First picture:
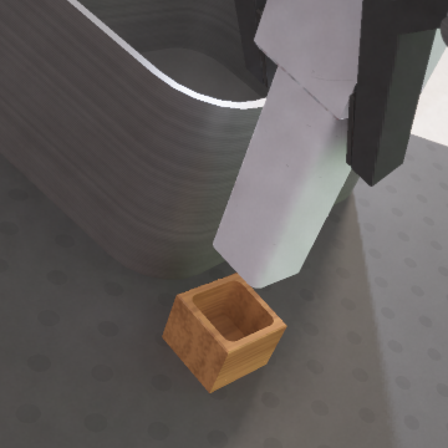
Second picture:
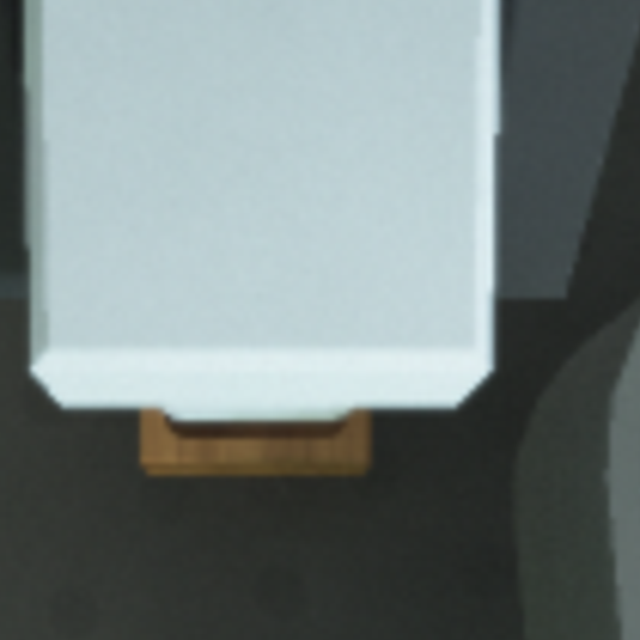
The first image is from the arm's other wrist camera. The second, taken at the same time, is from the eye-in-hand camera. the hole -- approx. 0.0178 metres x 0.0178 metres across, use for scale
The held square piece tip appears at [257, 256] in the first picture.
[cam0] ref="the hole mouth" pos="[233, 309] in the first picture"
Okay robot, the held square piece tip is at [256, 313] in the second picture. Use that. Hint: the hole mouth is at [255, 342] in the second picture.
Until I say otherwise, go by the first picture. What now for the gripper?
It's lined up and straight, so push it straight in.
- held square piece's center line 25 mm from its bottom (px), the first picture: [291, 177]
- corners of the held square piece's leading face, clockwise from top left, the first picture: [208, 242], [259, 226], [303, 271], [254, 290]
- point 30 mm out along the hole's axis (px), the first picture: [270, 228]
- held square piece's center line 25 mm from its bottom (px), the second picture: [257, 266]
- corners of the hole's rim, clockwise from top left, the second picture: [161, 243], [350, 243], [349, 439], [162, 439]
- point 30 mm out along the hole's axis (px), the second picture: [255, 296]
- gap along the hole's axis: 20.2 mm
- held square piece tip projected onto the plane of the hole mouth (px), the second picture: [256, 342]
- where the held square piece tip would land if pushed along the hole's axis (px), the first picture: [233, 309]

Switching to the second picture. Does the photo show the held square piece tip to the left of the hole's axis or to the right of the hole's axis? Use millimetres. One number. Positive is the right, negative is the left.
0.1

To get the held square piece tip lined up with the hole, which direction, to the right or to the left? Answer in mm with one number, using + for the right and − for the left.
-0.1
